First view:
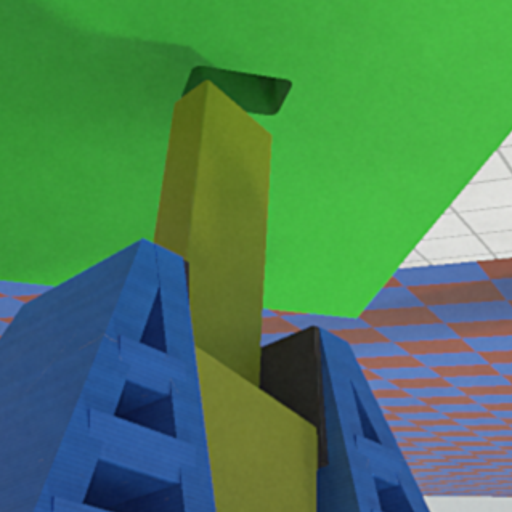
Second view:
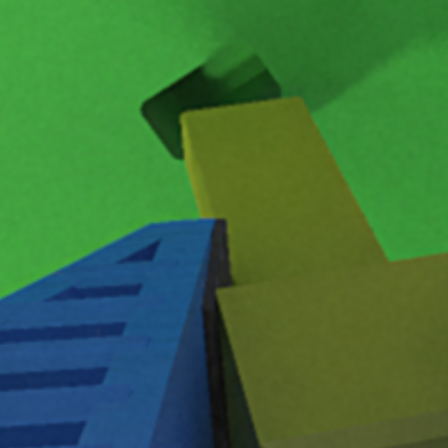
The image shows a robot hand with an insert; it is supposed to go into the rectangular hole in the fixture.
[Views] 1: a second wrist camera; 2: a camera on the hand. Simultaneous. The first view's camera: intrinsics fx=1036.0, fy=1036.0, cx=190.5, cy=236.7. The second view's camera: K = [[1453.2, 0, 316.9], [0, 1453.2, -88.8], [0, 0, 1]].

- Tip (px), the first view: (223, 120)
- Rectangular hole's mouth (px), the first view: (236, 91)
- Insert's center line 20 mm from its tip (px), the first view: (211, 238)
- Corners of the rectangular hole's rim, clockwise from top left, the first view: (193, 64), (295, 80), (276, 117), (178, 102)
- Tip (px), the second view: (244, 132)
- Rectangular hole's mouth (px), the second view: (210, 101)
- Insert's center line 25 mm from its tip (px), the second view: (293, 252)
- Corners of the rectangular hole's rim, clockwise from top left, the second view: (135, 106), (244, 36), (286, 95), (177, 164)
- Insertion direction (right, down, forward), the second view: [0.00, -0.22, 0.98]
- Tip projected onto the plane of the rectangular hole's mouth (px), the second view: (247, 106)
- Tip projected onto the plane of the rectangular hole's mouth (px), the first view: (221, 75)

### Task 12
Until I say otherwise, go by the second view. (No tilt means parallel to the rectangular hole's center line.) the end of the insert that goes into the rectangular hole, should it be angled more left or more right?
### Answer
right

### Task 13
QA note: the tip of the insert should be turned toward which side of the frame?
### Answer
Right

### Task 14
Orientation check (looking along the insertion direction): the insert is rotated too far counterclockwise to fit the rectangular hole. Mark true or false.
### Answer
False

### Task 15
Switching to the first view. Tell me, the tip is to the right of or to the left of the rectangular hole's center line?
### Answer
Left

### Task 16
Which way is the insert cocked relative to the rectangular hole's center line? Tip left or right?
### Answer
Right

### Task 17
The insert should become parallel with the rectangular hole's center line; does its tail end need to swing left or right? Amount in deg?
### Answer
Right, 6 degrees
